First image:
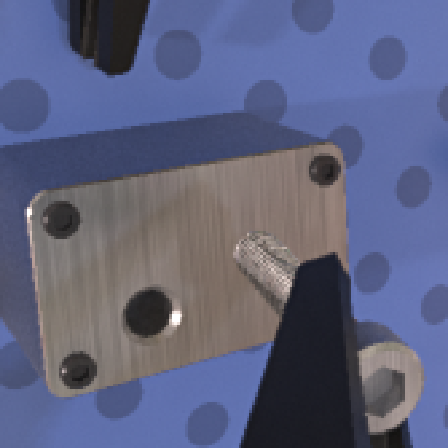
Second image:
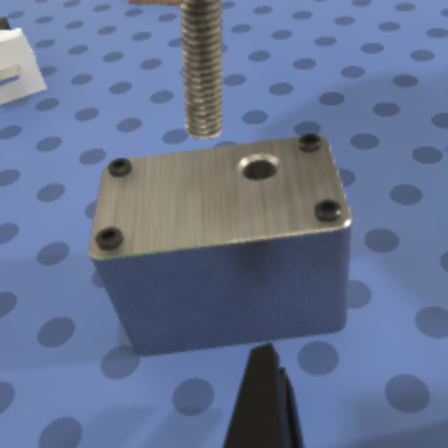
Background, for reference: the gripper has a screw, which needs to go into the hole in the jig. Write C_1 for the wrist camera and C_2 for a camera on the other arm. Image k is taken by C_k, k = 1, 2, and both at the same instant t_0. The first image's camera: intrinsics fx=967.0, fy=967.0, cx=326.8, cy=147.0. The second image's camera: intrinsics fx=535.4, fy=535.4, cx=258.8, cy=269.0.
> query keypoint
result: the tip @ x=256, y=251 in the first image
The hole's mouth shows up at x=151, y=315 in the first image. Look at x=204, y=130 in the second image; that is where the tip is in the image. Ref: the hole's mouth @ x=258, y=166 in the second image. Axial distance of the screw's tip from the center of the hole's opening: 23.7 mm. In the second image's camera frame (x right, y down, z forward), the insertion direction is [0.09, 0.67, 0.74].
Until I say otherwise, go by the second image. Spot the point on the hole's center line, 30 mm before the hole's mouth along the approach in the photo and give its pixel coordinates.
x=246, y=59
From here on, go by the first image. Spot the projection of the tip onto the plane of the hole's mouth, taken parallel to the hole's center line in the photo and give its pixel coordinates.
x=200, y=217
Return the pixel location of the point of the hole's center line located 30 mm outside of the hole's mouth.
x=217, y=376
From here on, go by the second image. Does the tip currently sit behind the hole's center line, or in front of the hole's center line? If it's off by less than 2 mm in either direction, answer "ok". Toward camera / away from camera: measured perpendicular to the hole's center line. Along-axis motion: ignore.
In front
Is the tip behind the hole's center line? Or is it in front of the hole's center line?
In front
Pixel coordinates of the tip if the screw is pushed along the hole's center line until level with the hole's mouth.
x=220, y=213
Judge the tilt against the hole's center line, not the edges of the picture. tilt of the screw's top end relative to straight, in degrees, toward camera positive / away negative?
-3°
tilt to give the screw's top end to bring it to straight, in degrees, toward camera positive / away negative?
+3°
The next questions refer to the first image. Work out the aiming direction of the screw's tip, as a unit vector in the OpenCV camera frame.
[-0.38, -0.25, 0.89]
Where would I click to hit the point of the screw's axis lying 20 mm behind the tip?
x=298, y=298
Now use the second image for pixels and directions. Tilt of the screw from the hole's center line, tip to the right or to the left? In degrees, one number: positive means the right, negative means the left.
-9
